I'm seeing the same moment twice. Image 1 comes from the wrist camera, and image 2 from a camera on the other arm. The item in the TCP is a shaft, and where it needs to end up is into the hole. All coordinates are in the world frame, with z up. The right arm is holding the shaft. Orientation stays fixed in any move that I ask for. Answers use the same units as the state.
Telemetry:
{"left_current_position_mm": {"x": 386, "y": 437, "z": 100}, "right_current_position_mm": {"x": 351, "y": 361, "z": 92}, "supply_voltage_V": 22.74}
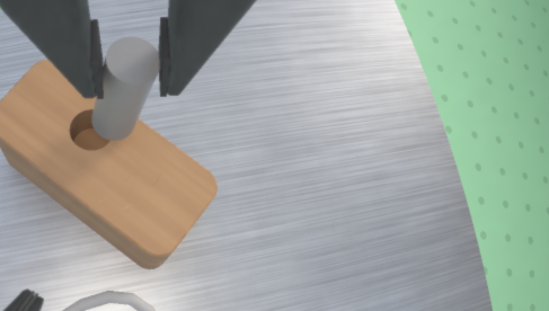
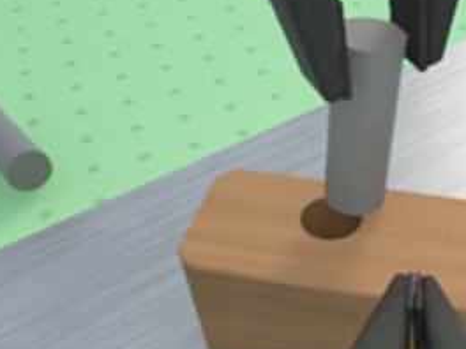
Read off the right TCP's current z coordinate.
92 mm
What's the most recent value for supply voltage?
22.74 V
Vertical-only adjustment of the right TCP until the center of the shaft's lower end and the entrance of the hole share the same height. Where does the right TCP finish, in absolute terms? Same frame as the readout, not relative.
{"x": 351, "y": 361, "z": 89}
